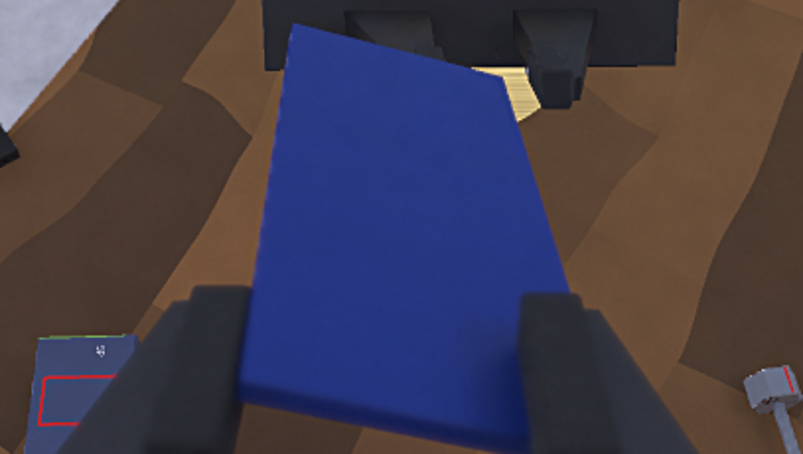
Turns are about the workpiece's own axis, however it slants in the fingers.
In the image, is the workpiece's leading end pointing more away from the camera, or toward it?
Away

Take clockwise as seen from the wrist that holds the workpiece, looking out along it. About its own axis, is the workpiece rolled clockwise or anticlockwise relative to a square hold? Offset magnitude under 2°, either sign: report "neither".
Clockwise

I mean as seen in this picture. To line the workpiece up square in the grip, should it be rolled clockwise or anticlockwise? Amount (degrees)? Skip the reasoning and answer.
14° anticlockwise
